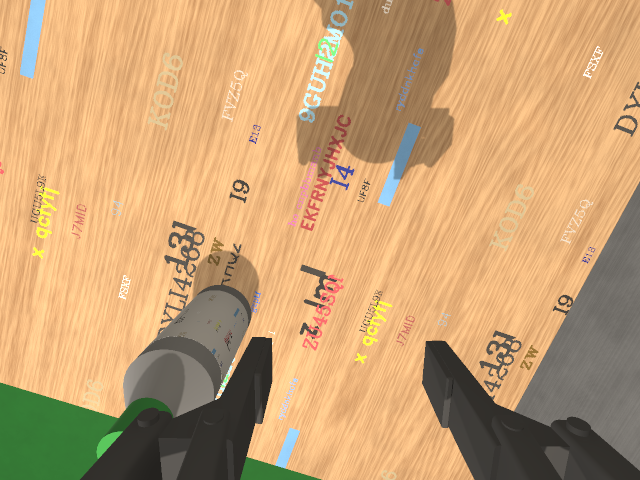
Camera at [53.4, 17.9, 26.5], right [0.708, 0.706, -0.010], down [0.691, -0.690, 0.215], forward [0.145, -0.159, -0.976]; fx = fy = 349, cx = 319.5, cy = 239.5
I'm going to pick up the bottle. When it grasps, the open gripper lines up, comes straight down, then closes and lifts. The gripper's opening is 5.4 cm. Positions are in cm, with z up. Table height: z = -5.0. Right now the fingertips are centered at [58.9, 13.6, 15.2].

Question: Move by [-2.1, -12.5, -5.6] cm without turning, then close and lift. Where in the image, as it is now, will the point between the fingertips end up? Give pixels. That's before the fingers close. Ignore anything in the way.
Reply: [155, 422]

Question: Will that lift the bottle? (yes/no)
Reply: yes

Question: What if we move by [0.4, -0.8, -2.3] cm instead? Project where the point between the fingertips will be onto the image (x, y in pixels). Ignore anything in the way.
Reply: [336, 349]

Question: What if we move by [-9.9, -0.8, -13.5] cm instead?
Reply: [227, 169]
